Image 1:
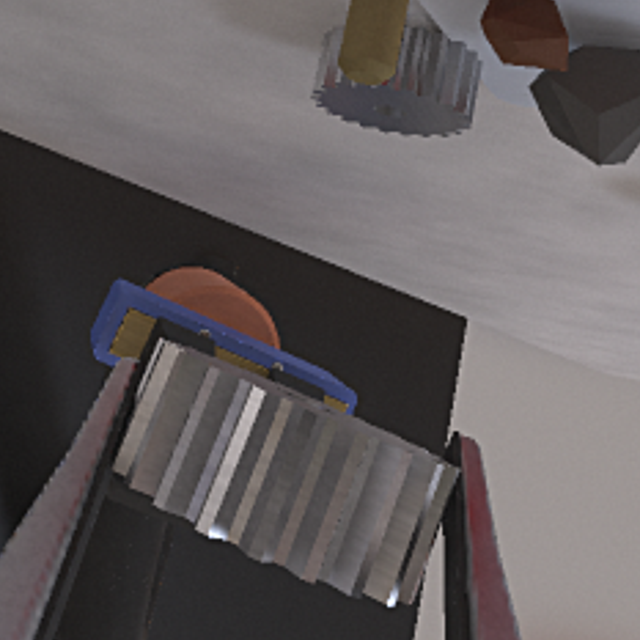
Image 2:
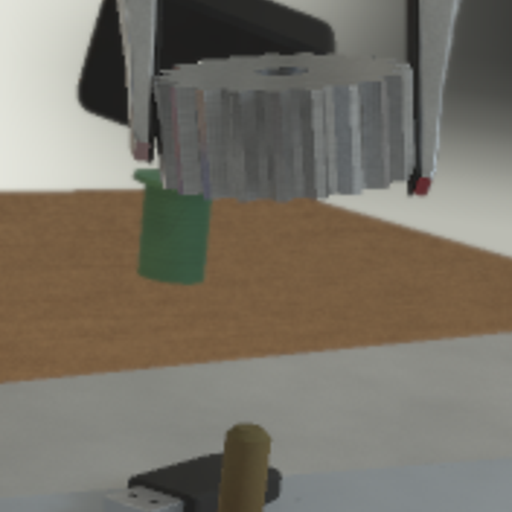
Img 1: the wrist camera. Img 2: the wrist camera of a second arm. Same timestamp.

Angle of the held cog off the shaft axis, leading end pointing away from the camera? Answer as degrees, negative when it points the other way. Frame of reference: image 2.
3
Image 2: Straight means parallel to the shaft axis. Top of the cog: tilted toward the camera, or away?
Toward
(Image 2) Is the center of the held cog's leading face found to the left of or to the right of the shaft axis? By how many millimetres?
Right, 1.7 mm
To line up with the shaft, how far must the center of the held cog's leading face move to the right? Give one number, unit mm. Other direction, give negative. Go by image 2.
-1.7
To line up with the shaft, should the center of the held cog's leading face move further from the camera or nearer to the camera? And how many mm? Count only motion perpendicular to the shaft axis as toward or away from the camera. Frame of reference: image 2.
Further, 3.3 mm
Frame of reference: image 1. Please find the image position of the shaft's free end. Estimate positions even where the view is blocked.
(363, 78)
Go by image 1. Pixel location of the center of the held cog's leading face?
(306, 401)
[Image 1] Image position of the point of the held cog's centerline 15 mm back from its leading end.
(260, 520)
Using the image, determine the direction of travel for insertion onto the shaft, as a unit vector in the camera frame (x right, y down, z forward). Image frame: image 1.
[0.22, -0.95, 0.24]
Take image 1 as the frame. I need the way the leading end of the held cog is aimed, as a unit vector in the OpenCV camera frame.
[0.39, -0.90, 0.19]
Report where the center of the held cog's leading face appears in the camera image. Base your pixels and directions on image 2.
(287, 175)
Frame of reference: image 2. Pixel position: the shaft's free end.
(249, 427)
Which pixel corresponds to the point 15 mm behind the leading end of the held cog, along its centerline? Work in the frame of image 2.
(282, 74)
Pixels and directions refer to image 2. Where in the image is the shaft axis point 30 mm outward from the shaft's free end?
(269, 244)
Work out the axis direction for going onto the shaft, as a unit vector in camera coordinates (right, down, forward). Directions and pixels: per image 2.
[-0.14, 0.90, 0.40]
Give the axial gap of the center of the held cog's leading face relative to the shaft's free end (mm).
41.4 mm
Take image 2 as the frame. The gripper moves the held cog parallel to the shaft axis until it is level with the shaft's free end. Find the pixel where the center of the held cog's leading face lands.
(259, 433)
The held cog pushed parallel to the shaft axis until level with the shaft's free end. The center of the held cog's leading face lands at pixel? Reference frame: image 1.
(370, 88)
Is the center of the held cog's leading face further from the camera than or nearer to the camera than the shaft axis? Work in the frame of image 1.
Further
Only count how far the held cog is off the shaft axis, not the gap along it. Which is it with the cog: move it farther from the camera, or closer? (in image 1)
Move it closer to the camera, 3.5 mm.
